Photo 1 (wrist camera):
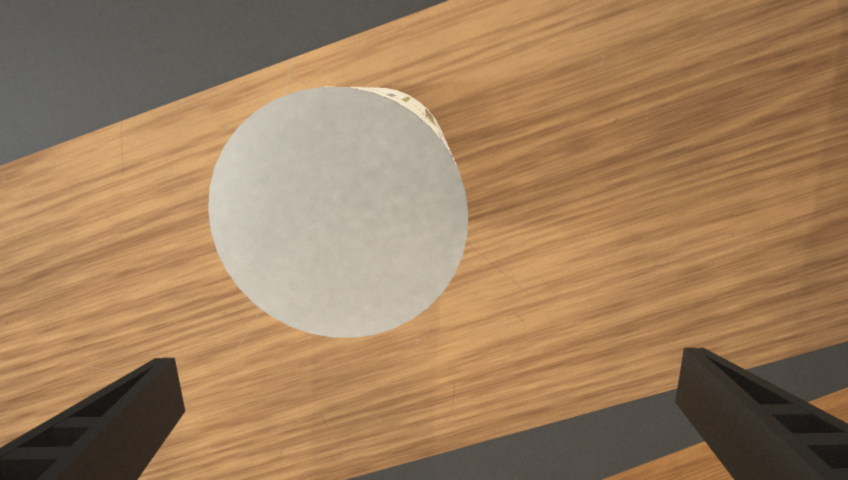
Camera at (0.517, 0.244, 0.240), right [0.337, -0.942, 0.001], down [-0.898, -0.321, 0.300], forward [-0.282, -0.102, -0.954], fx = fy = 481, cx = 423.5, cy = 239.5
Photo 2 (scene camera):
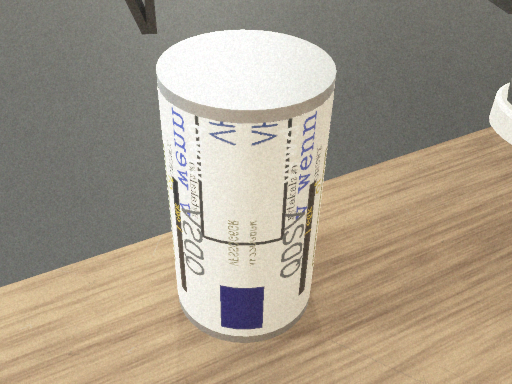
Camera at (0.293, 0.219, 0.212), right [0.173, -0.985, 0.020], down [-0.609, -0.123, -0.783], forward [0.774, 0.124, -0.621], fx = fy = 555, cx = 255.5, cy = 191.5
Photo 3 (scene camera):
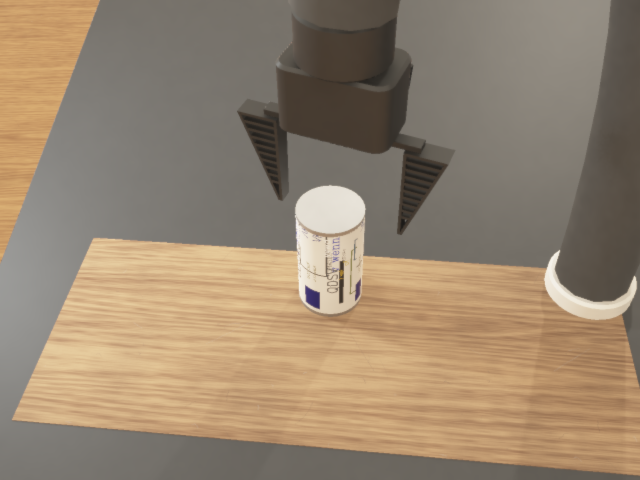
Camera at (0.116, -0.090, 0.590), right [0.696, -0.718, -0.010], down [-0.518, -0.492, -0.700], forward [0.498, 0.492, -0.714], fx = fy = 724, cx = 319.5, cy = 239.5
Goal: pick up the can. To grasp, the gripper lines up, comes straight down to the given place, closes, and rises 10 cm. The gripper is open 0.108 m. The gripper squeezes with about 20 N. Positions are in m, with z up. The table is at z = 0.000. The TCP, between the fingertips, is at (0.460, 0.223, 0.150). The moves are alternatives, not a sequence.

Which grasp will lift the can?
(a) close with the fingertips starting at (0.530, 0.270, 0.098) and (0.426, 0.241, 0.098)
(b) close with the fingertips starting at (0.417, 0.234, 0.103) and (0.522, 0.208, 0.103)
(a)

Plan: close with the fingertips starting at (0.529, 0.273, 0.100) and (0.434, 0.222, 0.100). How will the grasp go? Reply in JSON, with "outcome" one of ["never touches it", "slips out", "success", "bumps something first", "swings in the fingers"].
{"outcome": "success"}

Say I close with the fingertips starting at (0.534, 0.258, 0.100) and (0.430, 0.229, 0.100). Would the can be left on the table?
No.

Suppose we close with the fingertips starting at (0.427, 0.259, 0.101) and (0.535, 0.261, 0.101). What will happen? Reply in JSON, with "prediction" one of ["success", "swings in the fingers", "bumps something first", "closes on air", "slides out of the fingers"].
{"prediction": "success"}

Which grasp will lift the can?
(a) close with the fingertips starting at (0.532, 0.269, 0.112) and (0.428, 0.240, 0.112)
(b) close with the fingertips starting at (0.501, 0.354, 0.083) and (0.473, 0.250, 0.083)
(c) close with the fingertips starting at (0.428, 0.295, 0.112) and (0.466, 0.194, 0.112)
(a)

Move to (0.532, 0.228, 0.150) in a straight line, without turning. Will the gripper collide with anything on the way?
No.
